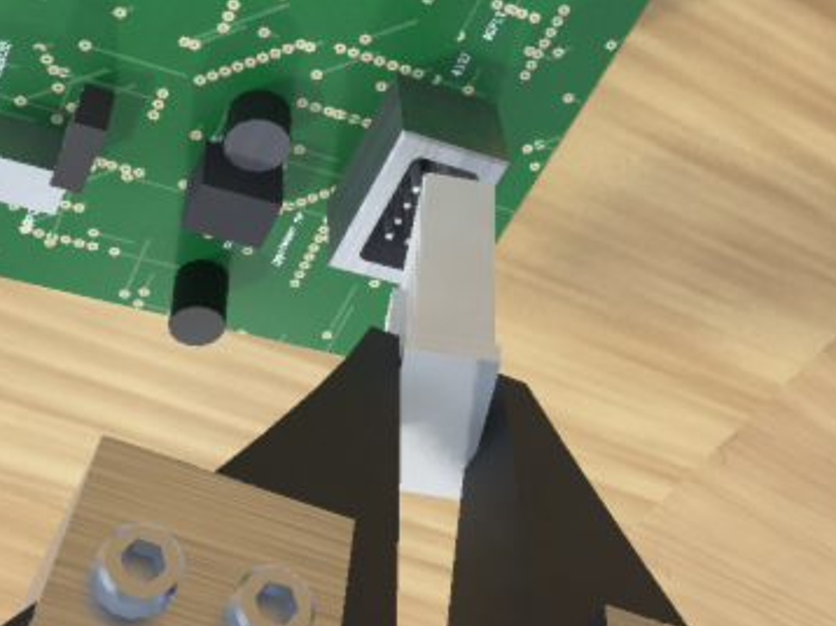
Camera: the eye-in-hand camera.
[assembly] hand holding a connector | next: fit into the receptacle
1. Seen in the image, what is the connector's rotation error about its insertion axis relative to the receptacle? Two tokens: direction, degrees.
anticlockwise 15
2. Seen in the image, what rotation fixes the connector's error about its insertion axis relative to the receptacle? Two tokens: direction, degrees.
clockwise 15
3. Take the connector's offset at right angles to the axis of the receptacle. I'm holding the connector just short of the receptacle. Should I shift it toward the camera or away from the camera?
I should shift it away from the camera.
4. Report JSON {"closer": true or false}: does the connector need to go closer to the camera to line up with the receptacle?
{"closer": false}
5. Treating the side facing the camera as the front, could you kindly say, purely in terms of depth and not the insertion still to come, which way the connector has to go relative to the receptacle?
Toward the back
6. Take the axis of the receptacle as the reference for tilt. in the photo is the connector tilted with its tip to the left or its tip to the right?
right
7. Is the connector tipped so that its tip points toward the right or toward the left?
Its tip points toward the right.
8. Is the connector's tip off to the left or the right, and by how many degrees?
The right, 8°
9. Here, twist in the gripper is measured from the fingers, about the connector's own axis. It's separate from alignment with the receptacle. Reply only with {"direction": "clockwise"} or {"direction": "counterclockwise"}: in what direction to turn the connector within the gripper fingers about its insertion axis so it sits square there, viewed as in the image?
{"direction": "clockwise"}
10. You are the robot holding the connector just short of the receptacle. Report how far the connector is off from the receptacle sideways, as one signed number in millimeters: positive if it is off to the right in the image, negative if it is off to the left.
+3 mm
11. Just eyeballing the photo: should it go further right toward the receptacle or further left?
It should go further left.
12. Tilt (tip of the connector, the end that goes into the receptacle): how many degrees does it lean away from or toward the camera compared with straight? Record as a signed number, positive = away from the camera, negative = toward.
4°
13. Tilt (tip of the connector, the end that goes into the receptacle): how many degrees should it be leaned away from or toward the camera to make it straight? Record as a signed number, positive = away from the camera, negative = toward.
-4°
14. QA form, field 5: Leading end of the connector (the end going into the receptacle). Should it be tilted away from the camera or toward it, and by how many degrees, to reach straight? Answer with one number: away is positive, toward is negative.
-4°
